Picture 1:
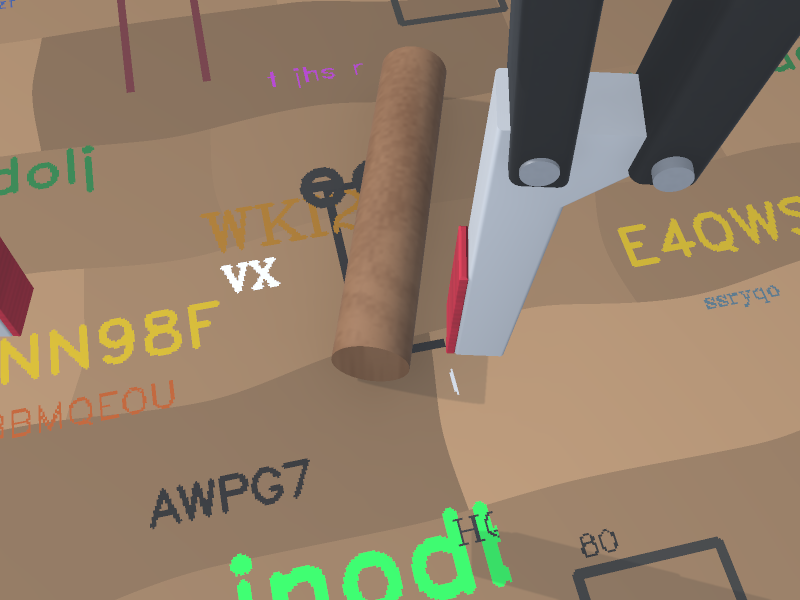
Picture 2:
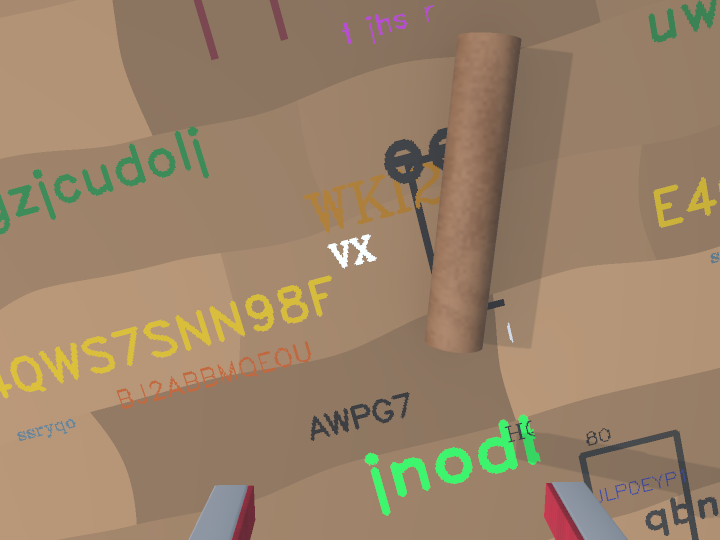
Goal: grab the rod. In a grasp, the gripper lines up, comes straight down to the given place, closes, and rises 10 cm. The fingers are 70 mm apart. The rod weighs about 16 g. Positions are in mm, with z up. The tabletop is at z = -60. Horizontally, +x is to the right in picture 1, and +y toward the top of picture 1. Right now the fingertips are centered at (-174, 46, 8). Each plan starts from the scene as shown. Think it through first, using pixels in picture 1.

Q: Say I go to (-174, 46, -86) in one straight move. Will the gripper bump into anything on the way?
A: Path of the gripper's tip: (237, 320) to (284, 491)
Height above the table: 68 mm to -26 mm
After 69 mm, a finger hits the table at (428, 482).
Answer: Yes

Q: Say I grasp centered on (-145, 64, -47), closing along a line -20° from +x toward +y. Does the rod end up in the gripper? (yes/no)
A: Open fingertips: (261, 317) and (544, 416)
Their height above the table: 13 mm
Way in: clear.
The fingers overlap it by 5 mm from their tips.
They meet a corner or a slope.
That's too steep for friction to hold.
Answer: no

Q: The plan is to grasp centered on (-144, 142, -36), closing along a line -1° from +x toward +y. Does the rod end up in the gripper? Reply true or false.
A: Open fingertips: (272, 76) and (536, 84)
Their height above the table: 24 mm
Way in: clear.
Between the pads: nothing. They close 6 mm short of it.
Answer: false
